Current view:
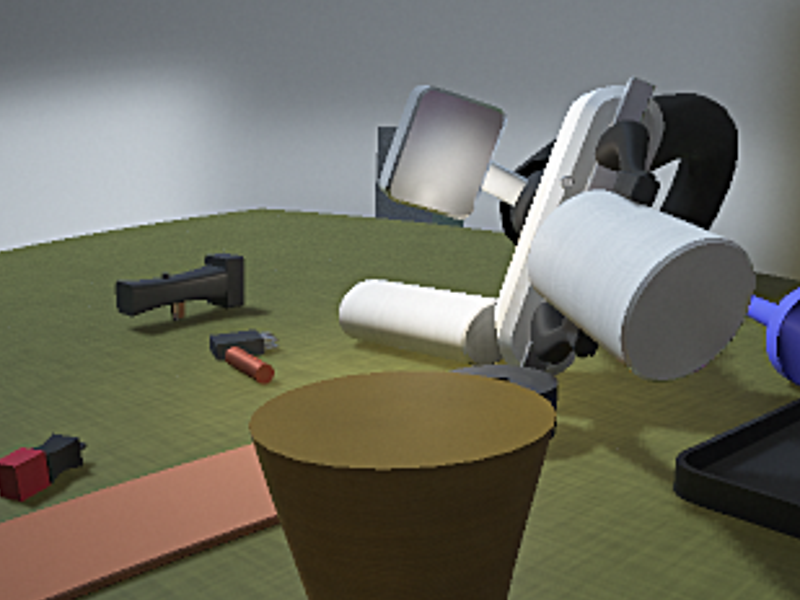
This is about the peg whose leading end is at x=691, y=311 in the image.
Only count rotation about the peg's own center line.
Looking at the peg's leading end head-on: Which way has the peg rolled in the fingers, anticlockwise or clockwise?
Clockwise
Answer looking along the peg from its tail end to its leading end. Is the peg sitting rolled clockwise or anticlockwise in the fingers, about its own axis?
Anticlockwise
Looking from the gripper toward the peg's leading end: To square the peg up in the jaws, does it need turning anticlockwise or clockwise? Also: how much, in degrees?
Clockwise, 21.9 degrees
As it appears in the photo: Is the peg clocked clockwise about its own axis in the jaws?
Yes
